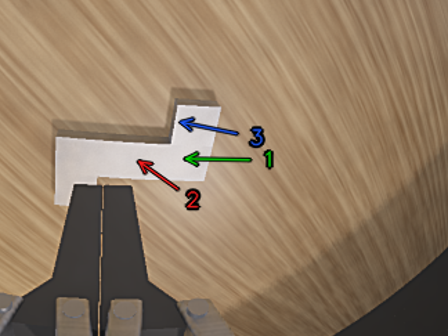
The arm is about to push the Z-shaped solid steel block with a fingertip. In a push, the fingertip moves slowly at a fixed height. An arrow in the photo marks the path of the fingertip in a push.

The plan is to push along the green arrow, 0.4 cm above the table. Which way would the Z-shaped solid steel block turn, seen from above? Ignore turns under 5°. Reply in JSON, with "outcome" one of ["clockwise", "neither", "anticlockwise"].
{"outcome": "neither"}
